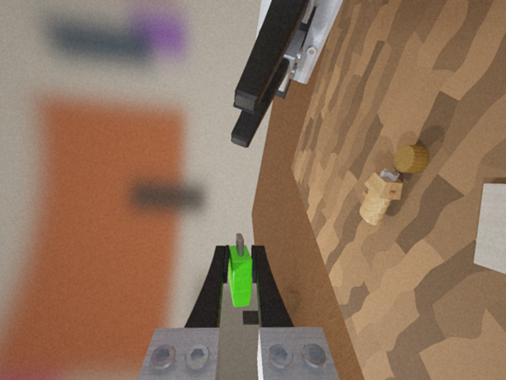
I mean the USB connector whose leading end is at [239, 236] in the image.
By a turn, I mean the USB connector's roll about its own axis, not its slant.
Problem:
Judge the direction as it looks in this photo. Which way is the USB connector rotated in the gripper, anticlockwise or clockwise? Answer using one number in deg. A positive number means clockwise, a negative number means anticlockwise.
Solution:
-9
